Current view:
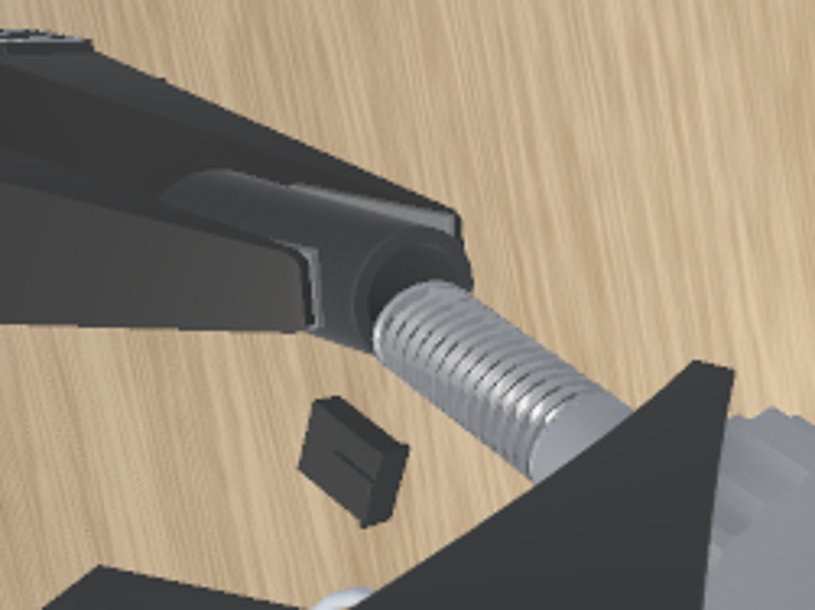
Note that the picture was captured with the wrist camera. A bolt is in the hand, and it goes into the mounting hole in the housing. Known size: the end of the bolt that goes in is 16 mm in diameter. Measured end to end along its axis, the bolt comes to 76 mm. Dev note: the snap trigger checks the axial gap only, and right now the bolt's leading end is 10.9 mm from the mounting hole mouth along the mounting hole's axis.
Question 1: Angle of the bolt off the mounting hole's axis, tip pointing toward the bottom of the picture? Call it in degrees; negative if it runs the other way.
-13

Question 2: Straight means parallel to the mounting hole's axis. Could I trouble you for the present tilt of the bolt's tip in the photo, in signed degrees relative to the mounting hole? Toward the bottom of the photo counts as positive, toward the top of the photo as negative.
-13°

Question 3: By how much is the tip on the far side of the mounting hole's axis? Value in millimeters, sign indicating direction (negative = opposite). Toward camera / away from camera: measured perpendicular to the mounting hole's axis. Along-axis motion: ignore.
-7

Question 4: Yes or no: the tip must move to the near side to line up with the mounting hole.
No

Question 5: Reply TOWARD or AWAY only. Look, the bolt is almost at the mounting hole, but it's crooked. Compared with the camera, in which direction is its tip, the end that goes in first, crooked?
AWAY

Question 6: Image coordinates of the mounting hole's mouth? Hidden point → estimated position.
(417, 295)

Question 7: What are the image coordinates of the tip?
(423, 325)

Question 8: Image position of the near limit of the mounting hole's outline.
(372, 280)

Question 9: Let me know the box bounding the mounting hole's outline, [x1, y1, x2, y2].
[368, 243, 462, 347]

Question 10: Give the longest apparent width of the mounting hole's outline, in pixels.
108

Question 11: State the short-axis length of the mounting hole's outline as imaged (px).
89

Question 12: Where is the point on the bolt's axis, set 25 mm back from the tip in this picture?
(525, 402)

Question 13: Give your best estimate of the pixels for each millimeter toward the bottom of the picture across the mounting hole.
6.3

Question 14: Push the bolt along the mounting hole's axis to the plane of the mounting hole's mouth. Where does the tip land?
(370, 309)

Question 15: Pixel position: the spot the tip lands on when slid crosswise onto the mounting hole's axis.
(468, 311)

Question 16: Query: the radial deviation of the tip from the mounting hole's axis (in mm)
8
